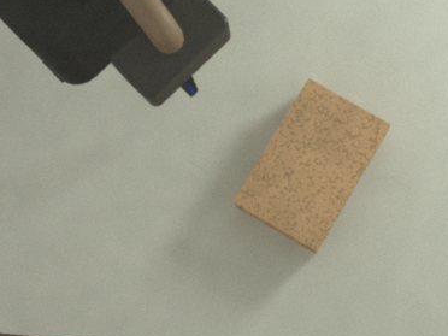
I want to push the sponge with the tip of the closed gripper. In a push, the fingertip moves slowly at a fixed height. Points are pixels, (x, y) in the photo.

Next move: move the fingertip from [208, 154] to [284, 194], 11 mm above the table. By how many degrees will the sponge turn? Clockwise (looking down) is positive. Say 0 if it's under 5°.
-19
